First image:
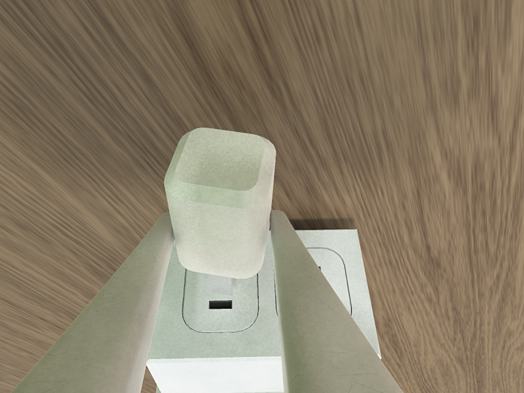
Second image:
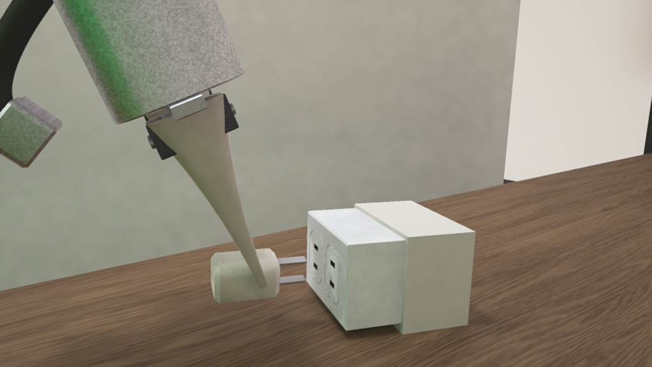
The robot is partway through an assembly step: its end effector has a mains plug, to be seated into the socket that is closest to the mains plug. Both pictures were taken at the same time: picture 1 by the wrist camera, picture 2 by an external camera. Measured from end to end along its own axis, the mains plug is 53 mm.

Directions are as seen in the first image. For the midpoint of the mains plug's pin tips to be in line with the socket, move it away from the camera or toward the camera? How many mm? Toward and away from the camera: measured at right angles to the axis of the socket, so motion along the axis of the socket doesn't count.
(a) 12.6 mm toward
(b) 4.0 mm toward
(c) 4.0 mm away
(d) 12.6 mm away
c
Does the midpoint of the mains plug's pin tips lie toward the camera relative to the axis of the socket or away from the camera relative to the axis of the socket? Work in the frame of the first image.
toward
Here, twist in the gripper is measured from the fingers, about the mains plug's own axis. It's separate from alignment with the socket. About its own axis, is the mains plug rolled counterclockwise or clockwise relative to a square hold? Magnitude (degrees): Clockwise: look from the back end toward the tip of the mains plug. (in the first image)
clockwise, 11°
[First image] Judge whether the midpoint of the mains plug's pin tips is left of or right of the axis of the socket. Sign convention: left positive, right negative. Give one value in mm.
-2.2
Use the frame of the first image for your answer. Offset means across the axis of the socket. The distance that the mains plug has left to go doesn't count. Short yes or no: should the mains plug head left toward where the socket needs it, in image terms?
Yes
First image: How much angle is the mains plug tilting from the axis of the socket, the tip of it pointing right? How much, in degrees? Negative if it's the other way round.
-1
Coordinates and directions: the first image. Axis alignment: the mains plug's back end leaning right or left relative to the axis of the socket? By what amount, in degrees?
right, 1°
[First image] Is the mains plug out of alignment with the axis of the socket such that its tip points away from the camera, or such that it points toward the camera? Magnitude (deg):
toward, 1°
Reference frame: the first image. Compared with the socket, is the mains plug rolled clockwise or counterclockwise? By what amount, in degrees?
clockwise, 11°
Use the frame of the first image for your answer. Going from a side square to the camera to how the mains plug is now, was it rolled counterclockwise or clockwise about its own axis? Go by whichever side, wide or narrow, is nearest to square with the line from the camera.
clockwise
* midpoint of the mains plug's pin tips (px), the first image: [226, 274]
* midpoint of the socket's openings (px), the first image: [221, 287]
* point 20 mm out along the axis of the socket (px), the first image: [217, 258]
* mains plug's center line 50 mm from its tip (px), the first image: [221, 166]
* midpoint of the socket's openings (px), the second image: [332, 274]
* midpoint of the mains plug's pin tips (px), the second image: [305, 269]
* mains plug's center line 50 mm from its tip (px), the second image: [218, 277]
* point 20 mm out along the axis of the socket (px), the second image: [299, 277]
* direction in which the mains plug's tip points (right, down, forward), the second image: [0.95, -0.05, 0.30]
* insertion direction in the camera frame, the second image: [0.95, -0.04, 0.32]
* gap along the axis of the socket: 15.9 mm
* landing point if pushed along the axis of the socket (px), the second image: [331, 266]
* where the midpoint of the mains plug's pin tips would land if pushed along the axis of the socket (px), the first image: [228, 297]
